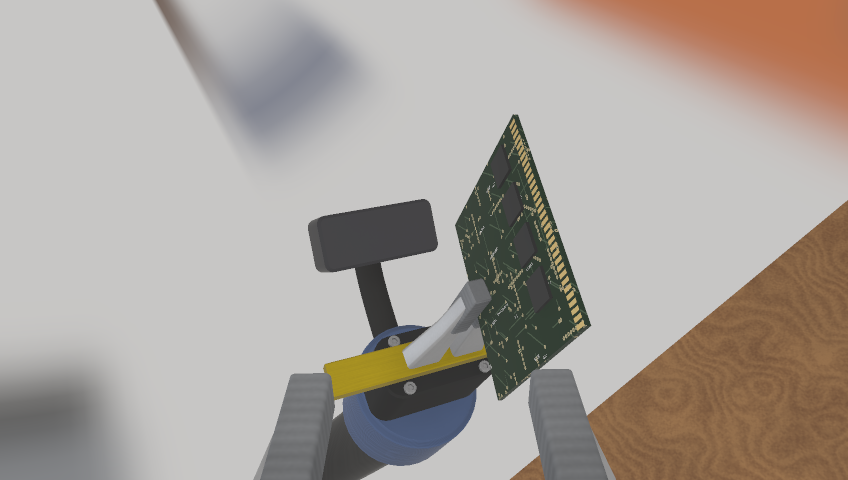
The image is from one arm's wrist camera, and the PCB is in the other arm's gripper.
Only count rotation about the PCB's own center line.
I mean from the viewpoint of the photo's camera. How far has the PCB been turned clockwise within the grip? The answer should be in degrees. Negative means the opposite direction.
10
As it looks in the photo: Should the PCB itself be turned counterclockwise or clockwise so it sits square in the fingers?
Counterclockwise
